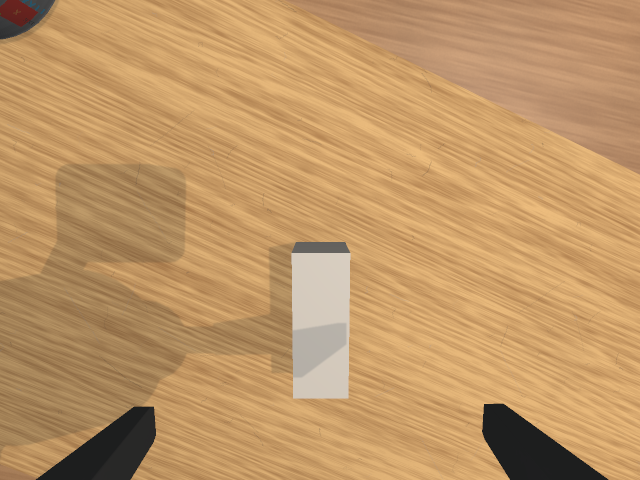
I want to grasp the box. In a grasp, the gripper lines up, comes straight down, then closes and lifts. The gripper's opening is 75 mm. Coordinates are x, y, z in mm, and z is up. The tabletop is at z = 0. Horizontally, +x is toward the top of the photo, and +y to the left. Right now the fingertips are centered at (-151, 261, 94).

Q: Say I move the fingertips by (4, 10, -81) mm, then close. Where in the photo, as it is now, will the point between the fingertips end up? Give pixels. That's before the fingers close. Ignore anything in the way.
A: (297, 297)

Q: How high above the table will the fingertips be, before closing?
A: 13 mm

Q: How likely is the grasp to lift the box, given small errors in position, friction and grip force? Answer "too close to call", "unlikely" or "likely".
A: likely

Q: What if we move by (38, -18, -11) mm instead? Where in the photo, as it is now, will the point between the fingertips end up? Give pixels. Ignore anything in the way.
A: (391, 248)

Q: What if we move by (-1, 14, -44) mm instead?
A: (277, 344)

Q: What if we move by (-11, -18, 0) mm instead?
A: (394, 462)
